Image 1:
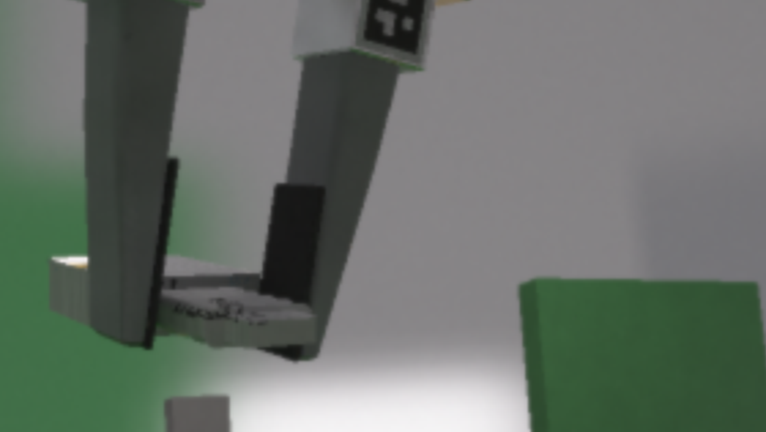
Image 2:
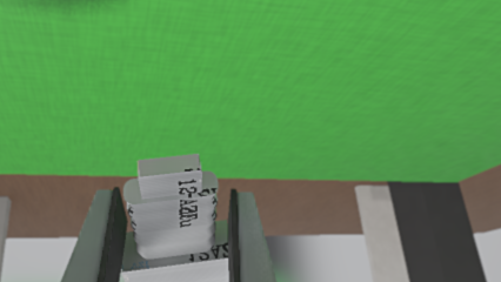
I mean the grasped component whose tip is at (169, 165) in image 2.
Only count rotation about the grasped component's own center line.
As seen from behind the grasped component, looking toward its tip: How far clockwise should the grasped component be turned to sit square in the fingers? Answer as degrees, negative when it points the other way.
-9
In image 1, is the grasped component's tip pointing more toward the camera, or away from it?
Toward
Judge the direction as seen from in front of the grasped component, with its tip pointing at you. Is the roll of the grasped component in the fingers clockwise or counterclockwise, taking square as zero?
Counterclockwise
